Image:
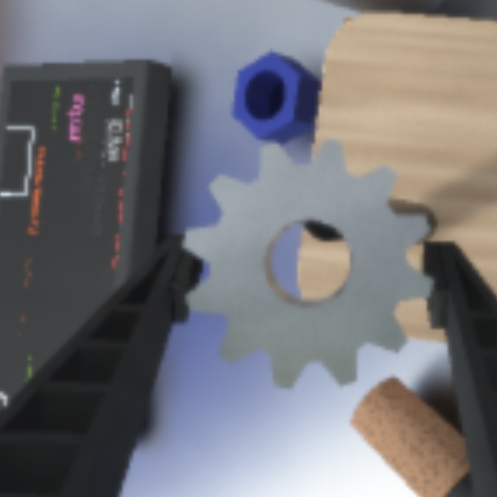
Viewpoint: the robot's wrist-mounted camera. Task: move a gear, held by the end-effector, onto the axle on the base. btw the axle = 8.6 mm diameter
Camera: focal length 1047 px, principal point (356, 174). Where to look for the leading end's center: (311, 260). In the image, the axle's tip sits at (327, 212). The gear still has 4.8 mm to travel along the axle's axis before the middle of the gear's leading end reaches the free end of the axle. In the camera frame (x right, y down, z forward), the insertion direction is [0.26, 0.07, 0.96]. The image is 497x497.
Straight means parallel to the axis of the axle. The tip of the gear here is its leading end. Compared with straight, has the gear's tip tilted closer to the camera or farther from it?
Farther from the camera.

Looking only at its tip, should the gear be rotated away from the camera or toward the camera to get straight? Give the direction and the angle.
Toward the camera, 16.7°

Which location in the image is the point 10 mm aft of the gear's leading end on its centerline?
(309, 262)

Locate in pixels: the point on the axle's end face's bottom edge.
(326, 241)

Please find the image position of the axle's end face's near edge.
(355, 213)

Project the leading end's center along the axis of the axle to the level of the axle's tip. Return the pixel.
(320, 260)

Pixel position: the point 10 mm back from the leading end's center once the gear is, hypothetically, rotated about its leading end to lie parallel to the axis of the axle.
(288, 261)

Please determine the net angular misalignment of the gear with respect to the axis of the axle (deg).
16.7

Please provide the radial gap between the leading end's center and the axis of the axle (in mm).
7
